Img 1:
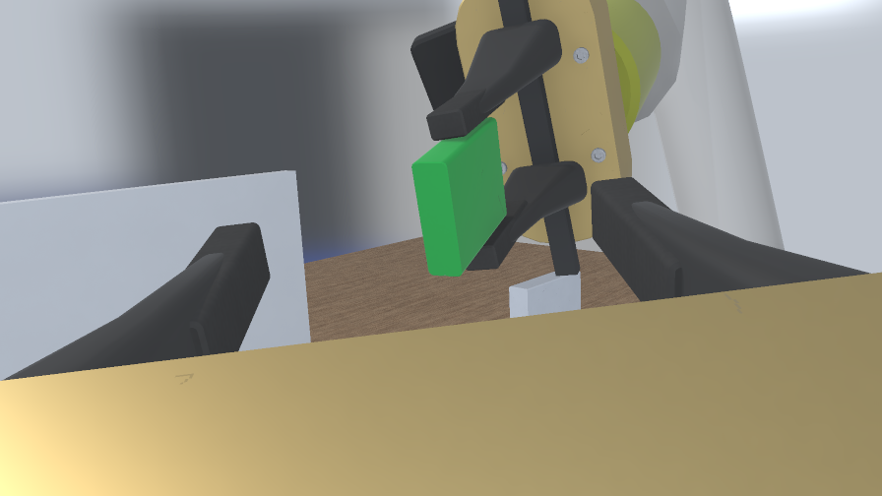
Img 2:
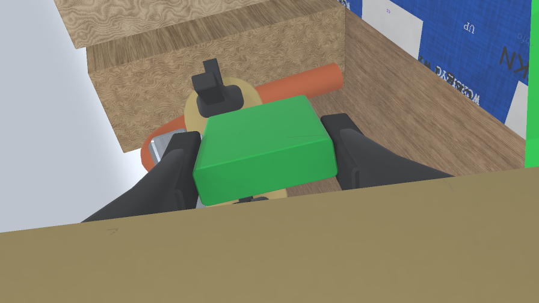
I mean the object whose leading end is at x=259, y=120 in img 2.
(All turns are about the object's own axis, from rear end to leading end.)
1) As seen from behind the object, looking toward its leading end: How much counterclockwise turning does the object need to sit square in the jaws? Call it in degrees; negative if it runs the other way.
-7
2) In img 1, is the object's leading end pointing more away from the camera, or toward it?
toward
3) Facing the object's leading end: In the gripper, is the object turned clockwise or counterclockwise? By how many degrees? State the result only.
clockwise, 7 degrees
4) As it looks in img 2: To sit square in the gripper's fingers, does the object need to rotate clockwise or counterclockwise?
clockwise
